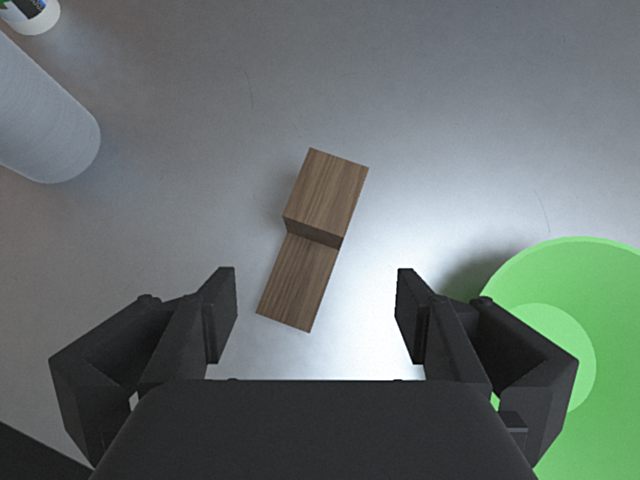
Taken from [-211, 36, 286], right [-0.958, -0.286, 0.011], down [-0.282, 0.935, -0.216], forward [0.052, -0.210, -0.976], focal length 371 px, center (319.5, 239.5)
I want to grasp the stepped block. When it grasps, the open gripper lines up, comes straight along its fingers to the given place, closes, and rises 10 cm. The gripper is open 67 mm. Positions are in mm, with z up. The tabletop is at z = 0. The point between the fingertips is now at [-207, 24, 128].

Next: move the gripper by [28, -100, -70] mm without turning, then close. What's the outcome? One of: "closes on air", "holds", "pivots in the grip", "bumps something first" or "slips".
slips
